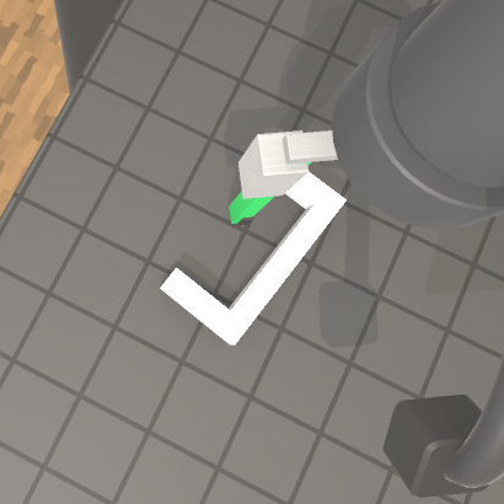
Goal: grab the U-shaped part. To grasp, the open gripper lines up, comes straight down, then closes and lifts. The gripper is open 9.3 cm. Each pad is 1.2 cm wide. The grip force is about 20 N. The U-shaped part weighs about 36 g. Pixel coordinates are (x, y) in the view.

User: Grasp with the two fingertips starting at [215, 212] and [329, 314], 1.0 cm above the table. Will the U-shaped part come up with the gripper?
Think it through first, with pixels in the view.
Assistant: Way in: clear.
The fingers overlap it by 0.4 cm from their tips.
Width at the pads: 1.4 cm
Once gripped, the pads press on it head-on.
Weight: about 36 g
Center of mass: [263, 253], 1.2 cm horizontally from the middle of where it's gripped
The pads can hold that.
Answer: Yes.
